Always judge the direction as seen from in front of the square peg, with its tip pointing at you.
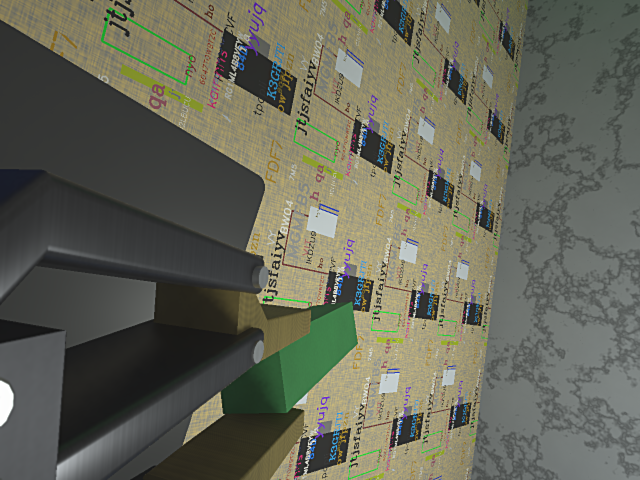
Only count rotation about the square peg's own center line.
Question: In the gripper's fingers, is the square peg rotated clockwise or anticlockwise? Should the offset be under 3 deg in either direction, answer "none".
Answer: Clockwise
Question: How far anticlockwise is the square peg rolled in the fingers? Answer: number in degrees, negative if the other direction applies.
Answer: -12
